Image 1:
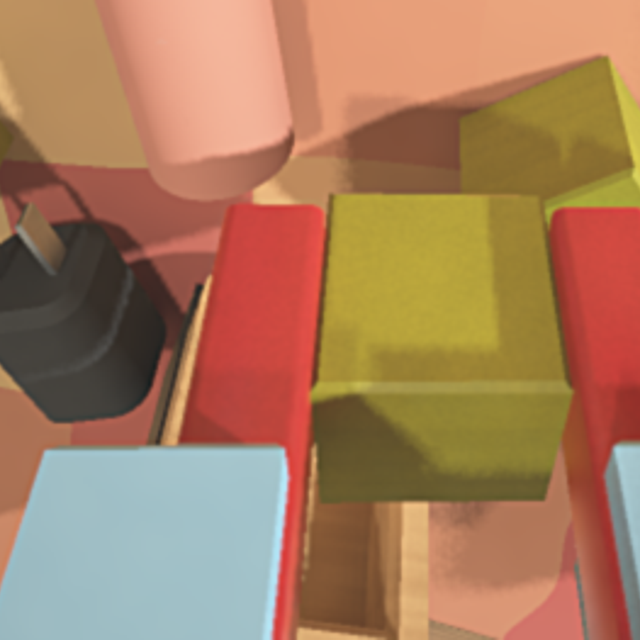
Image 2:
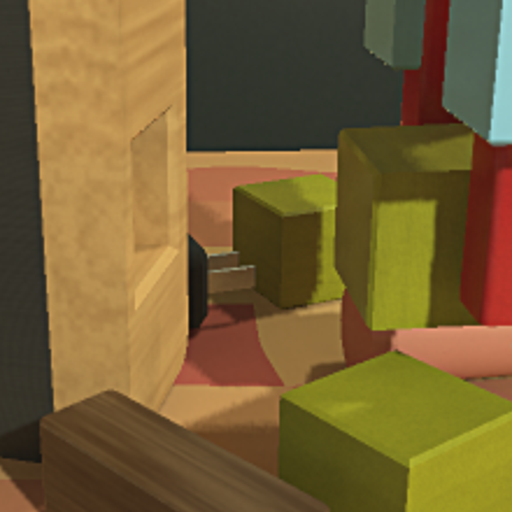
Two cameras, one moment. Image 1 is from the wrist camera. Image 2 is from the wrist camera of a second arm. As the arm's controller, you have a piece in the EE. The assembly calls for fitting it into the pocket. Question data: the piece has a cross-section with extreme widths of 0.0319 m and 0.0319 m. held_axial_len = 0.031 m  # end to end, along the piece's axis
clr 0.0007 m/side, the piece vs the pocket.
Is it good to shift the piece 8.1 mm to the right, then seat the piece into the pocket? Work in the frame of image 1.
No. That move goes the wrong way. Tilt the piece's back end 18.5 degrees to the right, pivoting on its leading end. Shift the piece 8.1 mm to the left. Then guide it straight in.
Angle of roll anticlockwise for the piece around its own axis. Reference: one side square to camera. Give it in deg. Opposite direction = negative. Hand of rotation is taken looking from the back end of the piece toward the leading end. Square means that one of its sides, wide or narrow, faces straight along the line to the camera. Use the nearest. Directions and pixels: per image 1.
4.8
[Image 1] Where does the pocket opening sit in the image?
(305, 512)
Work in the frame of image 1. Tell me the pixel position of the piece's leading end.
(430, 400)
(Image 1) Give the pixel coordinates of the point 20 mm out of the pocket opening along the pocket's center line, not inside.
(337, 460)
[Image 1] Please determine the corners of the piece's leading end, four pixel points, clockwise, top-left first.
(340, 317), (517, 318), (537, 497), (327, 499)
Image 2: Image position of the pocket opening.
(157, 201)
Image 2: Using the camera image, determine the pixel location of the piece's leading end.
(351, 225)
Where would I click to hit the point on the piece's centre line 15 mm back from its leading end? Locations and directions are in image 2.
(425, 222)
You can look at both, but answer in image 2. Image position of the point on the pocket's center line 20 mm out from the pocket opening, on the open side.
(246, 206)
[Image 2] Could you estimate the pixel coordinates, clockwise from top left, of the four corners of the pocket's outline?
(133, 147), (175, 111), (176, 246), (137, 298)
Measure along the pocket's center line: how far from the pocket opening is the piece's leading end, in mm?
43.3 mm
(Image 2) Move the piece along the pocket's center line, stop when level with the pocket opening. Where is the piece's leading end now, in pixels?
(147, 211)
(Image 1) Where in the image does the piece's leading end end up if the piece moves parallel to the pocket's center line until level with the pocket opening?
(348, 519)
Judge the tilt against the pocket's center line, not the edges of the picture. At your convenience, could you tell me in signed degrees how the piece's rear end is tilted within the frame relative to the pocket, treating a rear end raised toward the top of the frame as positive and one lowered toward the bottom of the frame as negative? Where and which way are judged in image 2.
+6.3°
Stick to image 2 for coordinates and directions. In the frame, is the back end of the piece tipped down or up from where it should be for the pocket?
up
